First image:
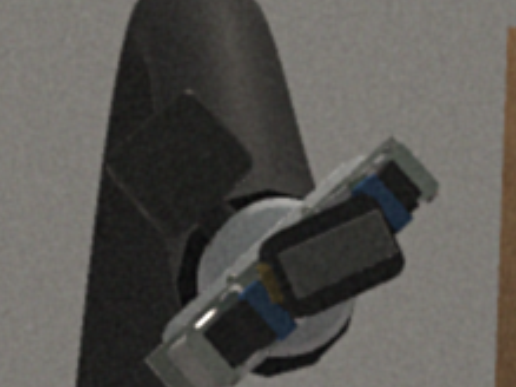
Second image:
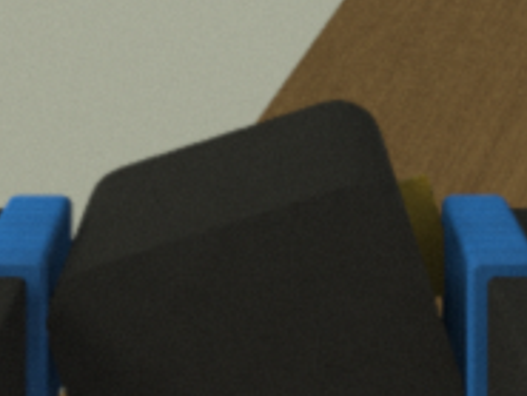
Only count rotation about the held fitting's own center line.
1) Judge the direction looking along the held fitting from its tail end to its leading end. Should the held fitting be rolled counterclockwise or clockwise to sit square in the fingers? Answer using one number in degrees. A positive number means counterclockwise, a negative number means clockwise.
-18

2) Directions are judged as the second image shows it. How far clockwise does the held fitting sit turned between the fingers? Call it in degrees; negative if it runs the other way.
-18

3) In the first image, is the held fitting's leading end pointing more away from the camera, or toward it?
Toward

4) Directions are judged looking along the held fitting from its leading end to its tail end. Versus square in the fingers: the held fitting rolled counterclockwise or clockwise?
Clockwise
